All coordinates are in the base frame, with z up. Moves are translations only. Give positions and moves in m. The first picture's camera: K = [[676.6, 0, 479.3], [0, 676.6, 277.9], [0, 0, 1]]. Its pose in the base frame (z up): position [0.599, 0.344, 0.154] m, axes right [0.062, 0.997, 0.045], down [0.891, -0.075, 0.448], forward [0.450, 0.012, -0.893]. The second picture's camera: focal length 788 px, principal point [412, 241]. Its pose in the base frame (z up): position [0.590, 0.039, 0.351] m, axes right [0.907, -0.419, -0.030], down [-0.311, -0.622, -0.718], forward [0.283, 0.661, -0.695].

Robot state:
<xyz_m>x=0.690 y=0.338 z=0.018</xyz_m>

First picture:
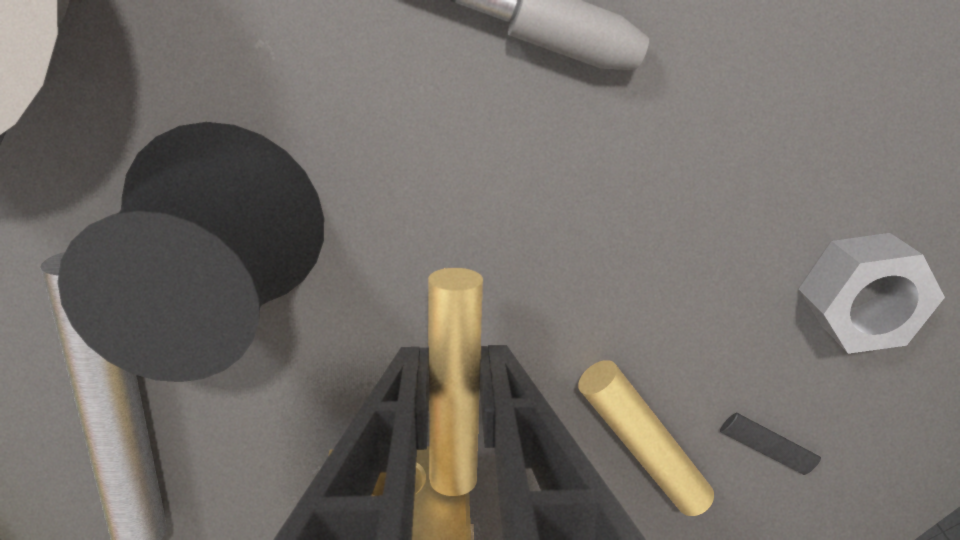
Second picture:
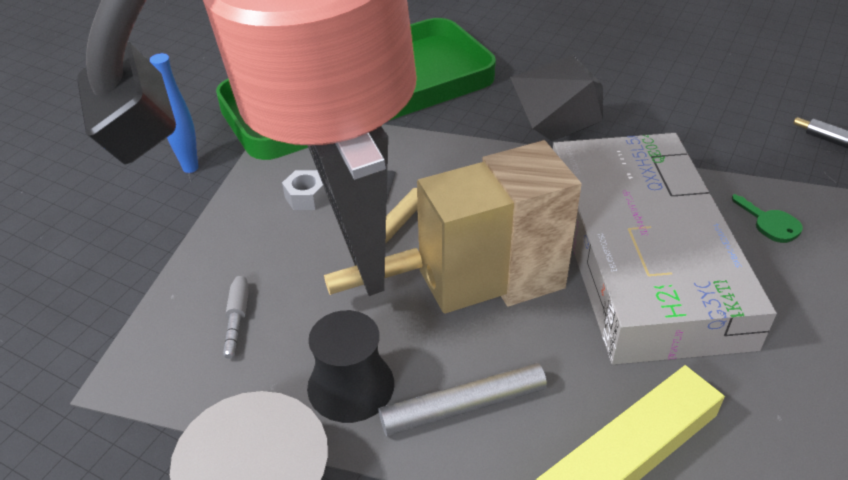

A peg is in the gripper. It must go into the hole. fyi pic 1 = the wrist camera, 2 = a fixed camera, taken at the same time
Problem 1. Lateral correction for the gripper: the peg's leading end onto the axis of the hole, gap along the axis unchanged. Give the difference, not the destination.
x=-0.001 y=-0.015 z=-0.002
